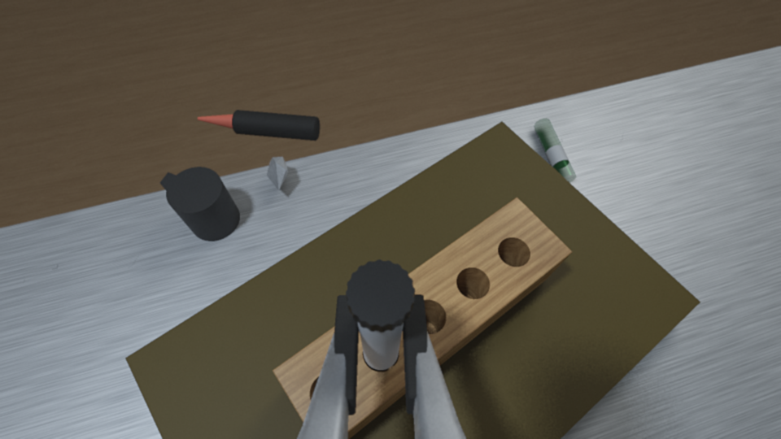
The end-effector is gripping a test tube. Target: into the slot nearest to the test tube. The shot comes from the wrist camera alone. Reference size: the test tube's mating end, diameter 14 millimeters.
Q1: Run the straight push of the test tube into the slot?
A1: Yes. It's lined up and straight, so guide it straight in.
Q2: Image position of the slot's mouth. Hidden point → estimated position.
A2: x=380, y=352
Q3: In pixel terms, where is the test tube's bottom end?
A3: x=380, y=352
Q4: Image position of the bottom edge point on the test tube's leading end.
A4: x=380, y=368
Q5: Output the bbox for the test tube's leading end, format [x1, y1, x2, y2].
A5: [365, 336, 396, 368]
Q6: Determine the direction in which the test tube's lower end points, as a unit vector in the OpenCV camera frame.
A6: [-0.02, 0.47, 0.88]
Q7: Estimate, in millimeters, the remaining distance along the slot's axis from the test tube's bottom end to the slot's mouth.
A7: Unclear when looking along the axis: about 0 to 18 mm. A look from the side would settle it.
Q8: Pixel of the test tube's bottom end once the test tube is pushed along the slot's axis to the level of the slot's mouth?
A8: x=380, y=353
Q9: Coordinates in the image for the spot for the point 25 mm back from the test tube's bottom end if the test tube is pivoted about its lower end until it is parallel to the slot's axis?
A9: x=380, y=338
